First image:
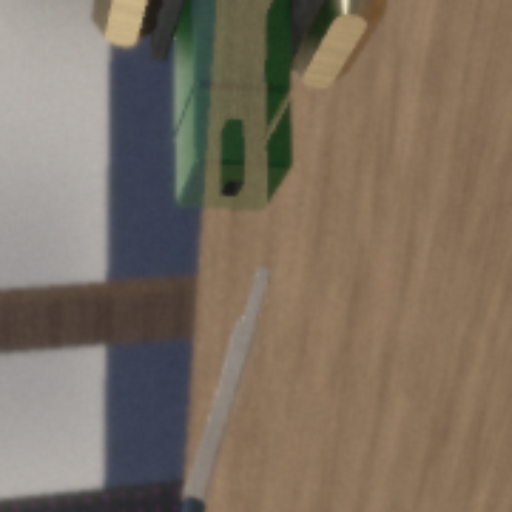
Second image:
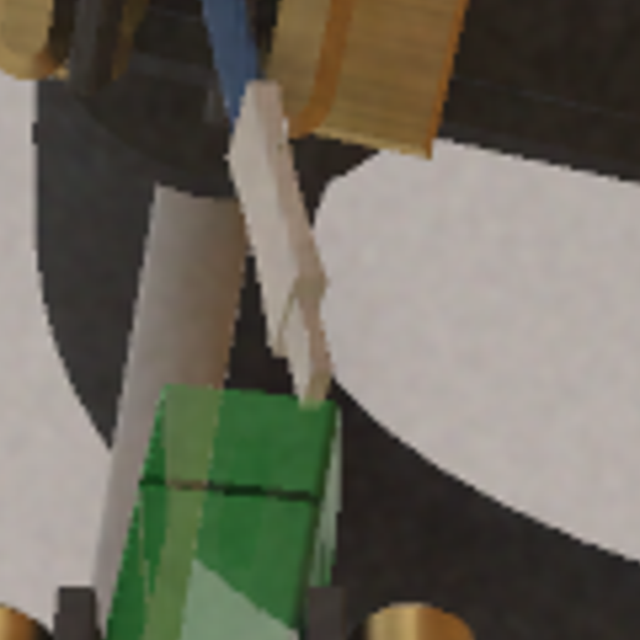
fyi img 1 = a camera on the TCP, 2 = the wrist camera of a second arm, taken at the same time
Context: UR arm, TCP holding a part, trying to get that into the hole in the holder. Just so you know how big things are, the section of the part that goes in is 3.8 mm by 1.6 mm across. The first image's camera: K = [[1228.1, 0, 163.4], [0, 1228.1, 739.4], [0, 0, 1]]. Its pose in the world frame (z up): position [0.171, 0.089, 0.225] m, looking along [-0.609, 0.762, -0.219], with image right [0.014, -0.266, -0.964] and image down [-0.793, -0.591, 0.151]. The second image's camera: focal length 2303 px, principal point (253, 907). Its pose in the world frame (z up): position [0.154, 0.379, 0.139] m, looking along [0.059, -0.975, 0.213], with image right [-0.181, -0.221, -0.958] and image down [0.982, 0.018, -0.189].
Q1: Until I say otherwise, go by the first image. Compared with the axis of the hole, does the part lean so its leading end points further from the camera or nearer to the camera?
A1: further
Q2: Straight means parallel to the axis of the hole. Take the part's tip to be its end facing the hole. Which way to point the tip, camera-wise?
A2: Toward the camera.
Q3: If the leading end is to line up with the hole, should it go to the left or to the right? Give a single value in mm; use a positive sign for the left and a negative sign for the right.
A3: 3.6
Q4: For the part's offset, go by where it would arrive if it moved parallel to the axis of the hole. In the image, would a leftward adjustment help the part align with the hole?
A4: Yes
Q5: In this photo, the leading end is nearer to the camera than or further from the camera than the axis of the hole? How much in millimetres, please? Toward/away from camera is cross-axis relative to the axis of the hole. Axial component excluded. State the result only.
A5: 3.6 mm nearer
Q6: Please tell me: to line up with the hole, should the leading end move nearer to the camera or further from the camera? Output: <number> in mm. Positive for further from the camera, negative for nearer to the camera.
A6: 3.6
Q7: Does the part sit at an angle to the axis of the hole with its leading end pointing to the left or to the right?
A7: right
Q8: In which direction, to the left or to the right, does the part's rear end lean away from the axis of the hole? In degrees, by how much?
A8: 18° left
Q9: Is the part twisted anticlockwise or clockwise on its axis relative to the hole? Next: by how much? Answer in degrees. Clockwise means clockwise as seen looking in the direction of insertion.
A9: Can't tell exactly from this view: probably between 7° clockwise and 24° anticlockwise. I'd look again from closer, or from another side.
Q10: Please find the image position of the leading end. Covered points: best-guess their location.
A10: (264, 275)
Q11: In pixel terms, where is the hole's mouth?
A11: (232, 188)
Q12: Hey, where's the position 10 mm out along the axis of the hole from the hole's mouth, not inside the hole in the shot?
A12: (233, 275)
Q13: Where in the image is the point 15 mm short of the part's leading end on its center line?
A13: (226, 401)
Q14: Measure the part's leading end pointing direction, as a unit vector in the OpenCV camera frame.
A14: [0.29, -0.96, -0.01]
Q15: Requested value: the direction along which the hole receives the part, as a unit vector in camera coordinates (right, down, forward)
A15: [-0.01, -1.00, -0.05]
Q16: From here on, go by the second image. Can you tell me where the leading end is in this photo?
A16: (316, 389)
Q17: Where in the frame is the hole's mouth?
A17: (252, 463)
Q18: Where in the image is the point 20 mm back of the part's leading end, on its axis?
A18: (268, 189)
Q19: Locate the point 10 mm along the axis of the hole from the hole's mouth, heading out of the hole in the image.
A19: (274, 352)
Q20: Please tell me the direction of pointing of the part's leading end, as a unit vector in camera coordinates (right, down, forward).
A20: [0.16, 0.84, -0.52]
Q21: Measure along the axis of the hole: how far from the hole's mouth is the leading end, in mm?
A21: 11.3 mm
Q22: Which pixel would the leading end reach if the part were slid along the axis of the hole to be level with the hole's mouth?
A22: (293, 513)
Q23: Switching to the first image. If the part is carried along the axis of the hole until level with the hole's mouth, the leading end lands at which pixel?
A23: (263, 174)
